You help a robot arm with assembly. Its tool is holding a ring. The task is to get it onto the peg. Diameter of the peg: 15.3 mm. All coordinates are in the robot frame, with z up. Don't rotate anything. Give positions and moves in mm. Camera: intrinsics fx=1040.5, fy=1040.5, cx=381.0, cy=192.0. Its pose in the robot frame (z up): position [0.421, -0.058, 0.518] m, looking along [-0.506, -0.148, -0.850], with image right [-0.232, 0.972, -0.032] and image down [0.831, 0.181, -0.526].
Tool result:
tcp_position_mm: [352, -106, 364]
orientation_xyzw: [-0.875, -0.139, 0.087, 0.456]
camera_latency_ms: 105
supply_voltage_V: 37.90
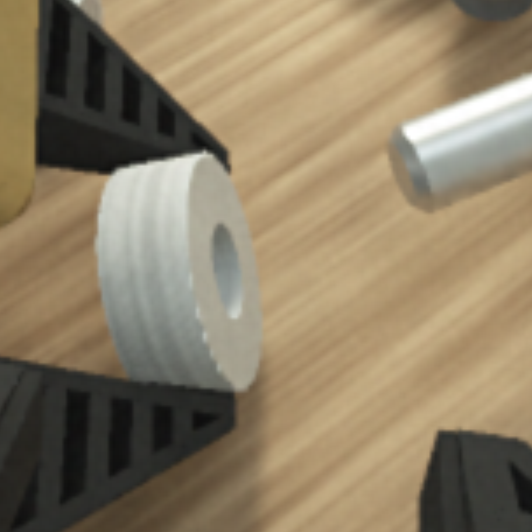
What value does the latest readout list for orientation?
[-0.875, -0.139, 0.087, 0.456]
